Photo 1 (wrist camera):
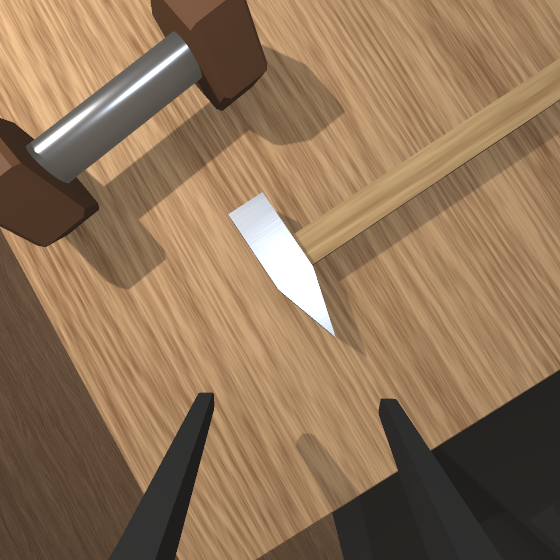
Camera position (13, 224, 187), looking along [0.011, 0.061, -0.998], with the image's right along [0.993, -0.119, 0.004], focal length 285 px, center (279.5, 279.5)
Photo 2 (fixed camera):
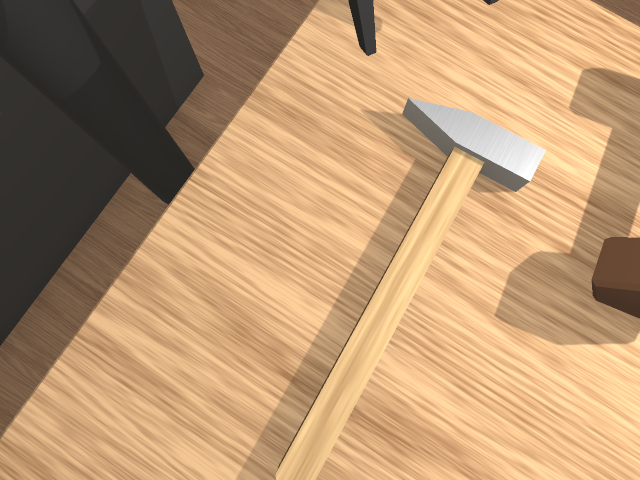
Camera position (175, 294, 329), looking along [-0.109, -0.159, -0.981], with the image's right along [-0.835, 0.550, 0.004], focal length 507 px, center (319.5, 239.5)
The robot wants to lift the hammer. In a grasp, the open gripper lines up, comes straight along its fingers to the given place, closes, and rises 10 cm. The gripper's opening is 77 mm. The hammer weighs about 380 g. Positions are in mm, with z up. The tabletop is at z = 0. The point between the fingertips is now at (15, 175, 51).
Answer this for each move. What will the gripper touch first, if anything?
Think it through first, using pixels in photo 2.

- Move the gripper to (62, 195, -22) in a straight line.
Path of the gripper's tip: (429, 25) to (373, 138)
Height above the table: 51 mm to -22 mm
After 61 mm, a finger hits the table at (329, 128).
Answer: The table
